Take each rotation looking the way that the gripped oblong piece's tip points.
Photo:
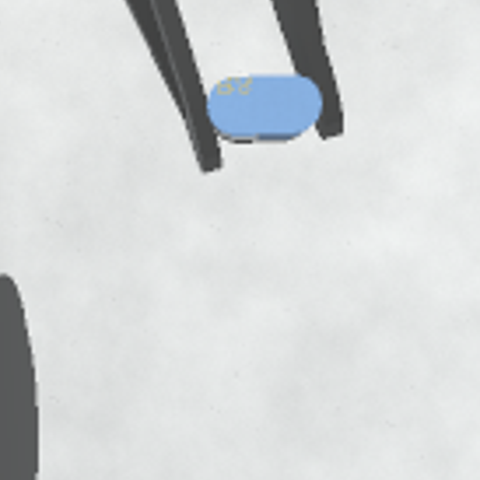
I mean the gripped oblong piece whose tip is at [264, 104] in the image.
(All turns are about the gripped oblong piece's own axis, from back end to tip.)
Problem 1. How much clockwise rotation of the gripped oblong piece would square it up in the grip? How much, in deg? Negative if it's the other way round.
14
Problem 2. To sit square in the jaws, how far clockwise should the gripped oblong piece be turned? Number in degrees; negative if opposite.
14
